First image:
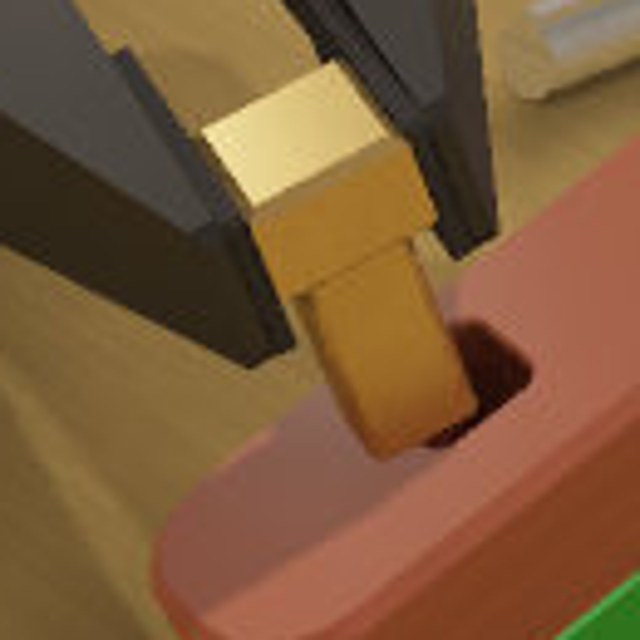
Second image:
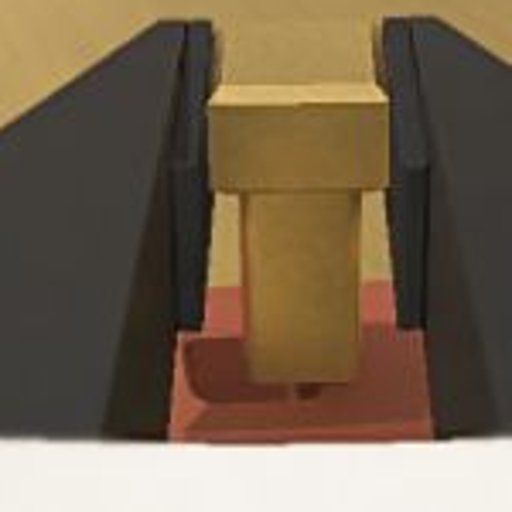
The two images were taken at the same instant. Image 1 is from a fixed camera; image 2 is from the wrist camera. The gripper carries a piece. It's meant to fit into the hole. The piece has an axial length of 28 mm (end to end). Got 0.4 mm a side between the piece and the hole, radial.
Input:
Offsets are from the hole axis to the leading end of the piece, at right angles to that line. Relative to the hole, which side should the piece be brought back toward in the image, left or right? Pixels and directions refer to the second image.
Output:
Left
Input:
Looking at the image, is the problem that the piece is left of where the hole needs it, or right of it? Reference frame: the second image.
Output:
It's right of it.
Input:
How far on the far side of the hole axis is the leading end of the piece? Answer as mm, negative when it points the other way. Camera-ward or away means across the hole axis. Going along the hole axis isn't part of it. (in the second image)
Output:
1
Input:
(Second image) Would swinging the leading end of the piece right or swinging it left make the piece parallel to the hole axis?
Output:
left
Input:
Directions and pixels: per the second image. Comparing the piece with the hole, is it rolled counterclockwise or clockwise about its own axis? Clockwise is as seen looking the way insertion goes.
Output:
clockwise
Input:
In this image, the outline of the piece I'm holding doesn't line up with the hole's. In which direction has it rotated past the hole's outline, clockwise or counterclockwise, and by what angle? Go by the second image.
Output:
Clockwise, 10°.
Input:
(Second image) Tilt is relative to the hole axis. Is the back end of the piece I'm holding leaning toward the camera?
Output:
Yes.
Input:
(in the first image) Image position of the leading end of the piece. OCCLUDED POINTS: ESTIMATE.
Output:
[409, 410]
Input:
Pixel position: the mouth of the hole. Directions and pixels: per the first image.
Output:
[453, 382]
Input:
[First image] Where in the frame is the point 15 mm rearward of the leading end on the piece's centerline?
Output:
[349, 266]
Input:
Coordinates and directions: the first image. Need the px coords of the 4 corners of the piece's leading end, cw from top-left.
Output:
[344, 407], [435, 359], [474, 413], [382, 463]
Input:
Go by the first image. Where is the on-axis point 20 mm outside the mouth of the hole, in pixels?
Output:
[361, 204]
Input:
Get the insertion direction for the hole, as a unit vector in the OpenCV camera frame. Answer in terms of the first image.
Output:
[0.35, 0.53, 0.77]
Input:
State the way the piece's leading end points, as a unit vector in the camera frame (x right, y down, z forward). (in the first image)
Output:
[0.30, 0.60, 0.74]
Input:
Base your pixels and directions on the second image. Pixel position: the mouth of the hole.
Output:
[251, 364]
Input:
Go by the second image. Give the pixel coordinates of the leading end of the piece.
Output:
[302, 355]
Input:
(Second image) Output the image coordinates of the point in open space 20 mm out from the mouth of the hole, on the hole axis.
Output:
[265, 149]
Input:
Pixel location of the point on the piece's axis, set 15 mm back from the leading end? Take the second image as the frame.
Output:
[300, 201]
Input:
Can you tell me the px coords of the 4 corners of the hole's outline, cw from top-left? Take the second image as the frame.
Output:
[181, 333], [301, 329], [324, 396], [196, 401]
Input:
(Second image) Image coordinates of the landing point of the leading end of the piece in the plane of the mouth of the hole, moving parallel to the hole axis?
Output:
[301, 361]
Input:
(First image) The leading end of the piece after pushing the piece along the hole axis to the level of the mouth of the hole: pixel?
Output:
[412, 416]
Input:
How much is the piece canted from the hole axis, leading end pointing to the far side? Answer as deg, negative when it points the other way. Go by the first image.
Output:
-3
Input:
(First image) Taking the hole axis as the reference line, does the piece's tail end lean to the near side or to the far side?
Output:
far side
